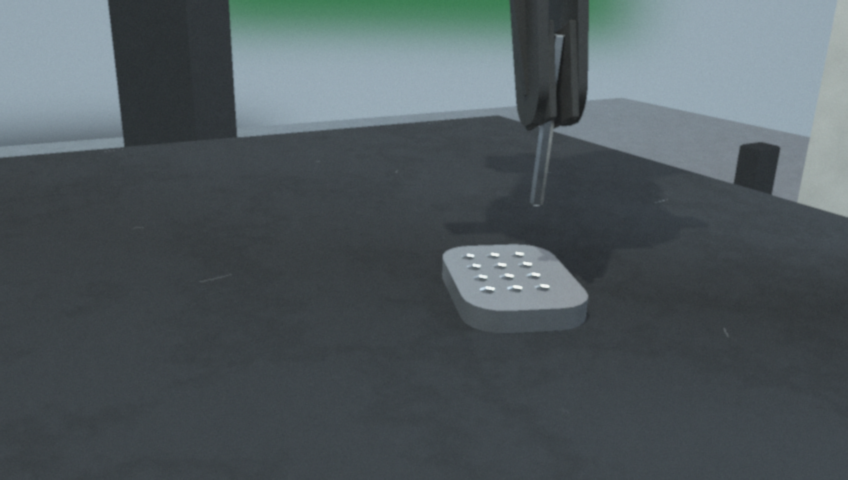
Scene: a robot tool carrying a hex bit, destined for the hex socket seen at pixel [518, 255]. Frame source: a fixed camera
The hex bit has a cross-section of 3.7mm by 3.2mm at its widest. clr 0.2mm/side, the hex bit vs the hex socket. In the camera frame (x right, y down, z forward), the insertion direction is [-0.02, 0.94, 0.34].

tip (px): (536,204)
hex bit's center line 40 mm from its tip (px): (555,61)
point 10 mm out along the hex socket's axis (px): (520,224)
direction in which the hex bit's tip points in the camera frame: [-0.08, 0.94, 0.32]
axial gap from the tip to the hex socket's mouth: 18 mm
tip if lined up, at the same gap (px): (522,196)
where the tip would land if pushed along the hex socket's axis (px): (531,264)
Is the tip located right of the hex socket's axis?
yes
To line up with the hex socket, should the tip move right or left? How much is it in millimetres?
left, 4 mm
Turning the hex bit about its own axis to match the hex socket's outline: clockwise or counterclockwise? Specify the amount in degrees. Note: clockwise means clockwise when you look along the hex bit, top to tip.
Can't tell exactly from this view: somewhere between 28 degrees clockwise and 8 degrees counterclockwise. A closer look or another angle would help.
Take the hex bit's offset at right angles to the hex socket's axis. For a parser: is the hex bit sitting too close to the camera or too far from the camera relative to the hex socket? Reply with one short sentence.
It is too close to the camera.
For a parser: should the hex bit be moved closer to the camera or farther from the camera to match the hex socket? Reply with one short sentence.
It should be moved farther from the camera.
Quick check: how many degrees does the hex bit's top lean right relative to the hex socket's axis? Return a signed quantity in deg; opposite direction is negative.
+3
